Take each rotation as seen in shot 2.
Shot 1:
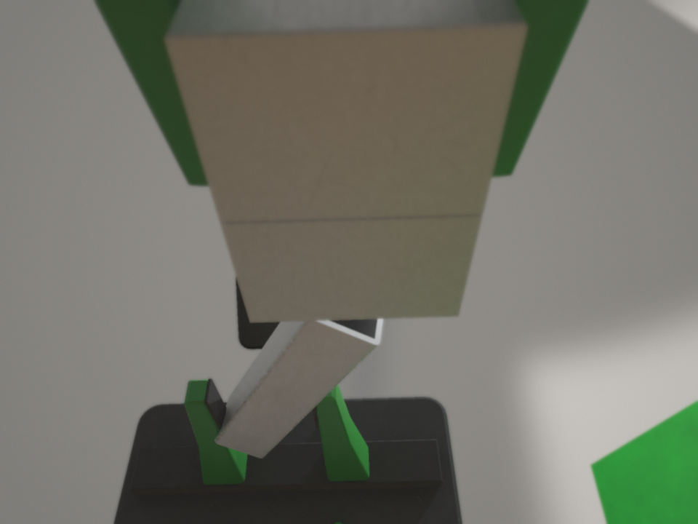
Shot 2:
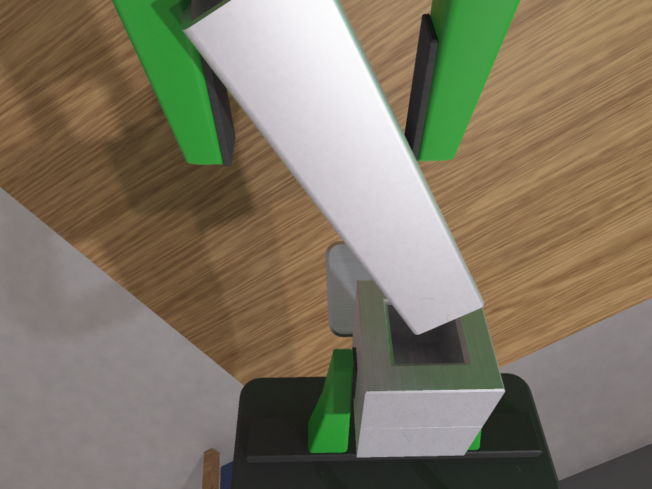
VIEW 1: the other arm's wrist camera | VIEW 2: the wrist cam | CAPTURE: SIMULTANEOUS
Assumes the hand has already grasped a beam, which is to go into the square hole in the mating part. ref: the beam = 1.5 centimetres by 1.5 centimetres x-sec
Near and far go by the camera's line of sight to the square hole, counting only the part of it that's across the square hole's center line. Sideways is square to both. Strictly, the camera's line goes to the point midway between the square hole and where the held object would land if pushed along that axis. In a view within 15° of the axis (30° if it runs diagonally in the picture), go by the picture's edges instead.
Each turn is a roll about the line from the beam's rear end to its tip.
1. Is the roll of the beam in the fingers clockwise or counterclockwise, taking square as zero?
Counterclockwise
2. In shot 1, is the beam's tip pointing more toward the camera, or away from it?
Toward
